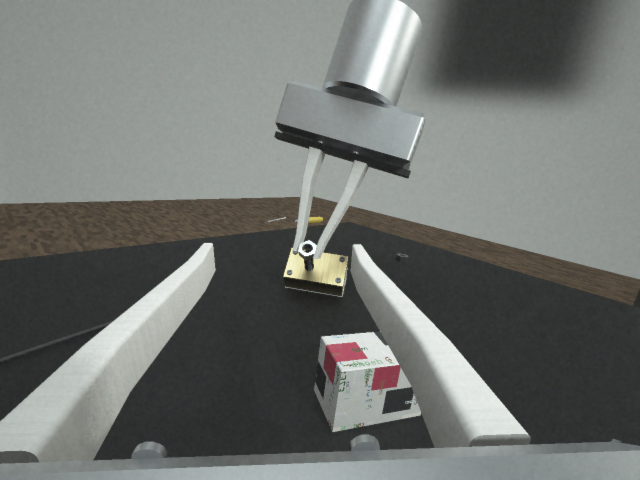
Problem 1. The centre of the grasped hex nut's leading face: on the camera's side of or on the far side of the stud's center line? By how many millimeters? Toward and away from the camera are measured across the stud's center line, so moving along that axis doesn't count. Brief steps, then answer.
Leading end at x=308, y=252, stud at x=308, y=253
Gap along the axis ≈ 1.5 mm
Pushed straight on, it lands at x=308, y=253
Its miss has a component of 0.0 px towards the camera
Scale that way ≈ 0.86 px/mm
Offset = 0.0 / 0.86 = 0.0 mm
So: 0.0 mm

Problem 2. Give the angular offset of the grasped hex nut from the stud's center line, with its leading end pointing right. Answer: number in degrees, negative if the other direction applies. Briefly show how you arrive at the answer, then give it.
Leading end at x=308, y=252
10 mm back along its center line: x=307, y=247
If it were straight, that would be at x=307, y=247
The difference has a component of 0.1 px left
At about 1.05 px/mm, that's 0.1 / 1.05 = 0.1 mm
Its tail end leans asin(0.1 / 10) = 1° that way, so its leading end points right
So: 1

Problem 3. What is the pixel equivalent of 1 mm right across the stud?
1.0

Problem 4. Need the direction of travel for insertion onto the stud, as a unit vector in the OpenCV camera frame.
[0.02, 0.56, 0.83]

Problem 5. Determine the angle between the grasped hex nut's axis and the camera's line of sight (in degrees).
33

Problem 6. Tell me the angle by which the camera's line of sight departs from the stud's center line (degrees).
32

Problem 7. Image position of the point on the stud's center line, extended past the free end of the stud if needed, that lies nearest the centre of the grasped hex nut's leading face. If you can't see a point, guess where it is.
x=308, y=252
